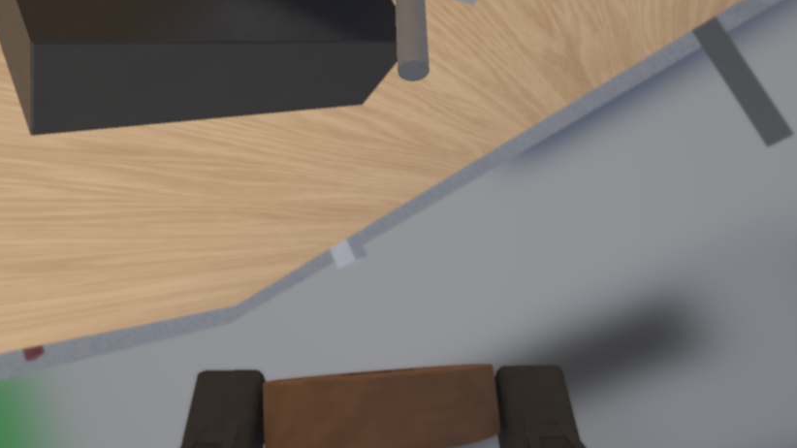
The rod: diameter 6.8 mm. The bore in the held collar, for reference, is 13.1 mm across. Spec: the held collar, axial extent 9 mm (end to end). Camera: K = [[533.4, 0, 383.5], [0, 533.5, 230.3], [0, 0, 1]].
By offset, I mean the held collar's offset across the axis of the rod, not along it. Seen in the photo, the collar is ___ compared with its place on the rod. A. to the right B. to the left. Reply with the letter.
B
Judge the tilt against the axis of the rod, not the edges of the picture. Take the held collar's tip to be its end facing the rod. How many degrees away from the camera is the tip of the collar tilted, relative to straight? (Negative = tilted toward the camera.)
-10°
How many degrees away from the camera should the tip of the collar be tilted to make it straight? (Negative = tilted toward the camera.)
10°
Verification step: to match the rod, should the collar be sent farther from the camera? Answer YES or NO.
YES
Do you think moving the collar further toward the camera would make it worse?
Yes
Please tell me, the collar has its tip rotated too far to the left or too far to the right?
Too far to the left.
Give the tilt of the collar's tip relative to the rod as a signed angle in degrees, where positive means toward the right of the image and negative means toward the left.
-3°
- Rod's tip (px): (413, 71)
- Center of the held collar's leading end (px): (378, 372)
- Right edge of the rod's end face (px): (429, 70)
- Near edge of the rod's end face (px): (413, 60)
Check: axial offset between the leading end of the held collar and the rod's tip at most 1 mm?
No
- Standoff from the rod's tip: 63.4 mm
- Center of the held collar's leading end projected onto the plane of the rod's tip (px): (374, 50)
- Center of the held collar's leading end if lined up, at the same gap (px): (427, 376)
